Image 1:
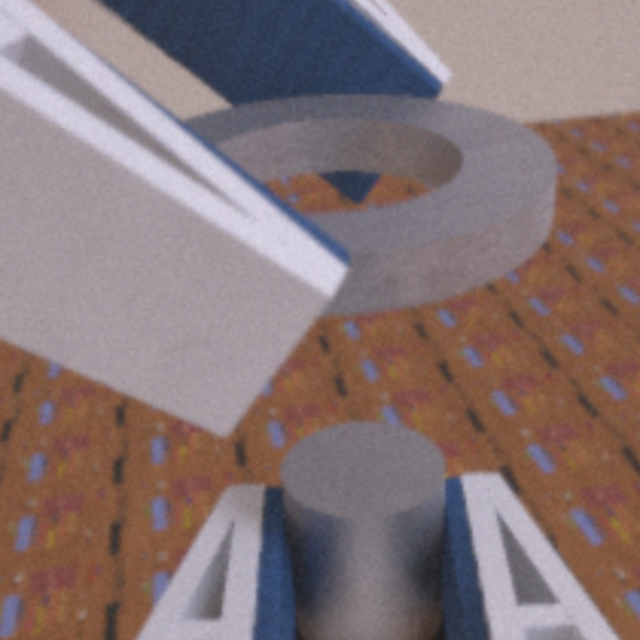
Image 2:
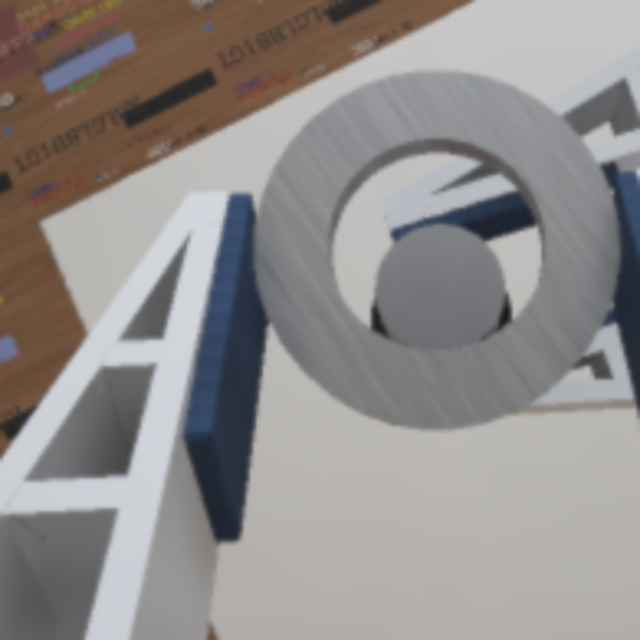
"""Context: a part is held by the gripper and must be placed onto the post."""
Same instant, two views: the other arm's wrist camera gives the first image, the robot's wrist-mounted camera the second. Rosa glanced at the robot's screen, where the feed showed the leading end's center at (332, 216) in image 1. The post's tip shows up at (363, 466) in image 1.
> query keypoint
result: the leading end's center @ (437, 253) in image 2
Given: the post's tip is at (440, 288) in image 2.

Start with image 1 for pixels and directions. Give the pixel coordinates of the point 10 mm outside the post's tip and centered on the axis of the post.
(360, 387)
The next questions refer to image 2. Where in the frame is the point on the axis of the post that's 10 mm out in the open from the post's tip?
(439, 271)
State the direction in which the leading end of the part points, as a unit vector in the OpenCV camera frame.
[0.00, 0.20, 0.98]
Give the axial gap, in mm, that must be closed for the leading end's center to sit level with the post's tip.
28 mm
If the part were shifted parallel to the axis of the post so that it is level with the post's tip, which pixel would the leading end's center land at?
(439, 301)
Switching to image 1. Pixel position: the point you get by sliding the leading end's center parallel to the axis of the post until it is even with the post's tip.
(346, 464)
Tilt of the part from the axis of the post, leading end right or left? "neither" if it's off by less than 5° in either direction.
neither
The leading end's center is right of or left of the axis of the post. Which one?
Left
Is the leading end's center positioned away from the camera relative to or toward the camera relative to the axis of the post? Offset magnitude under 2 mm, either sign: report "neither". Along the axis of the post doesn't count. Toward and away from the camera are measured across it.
neither
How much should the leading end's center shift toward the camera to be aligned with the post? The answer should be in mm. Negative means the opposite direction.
1
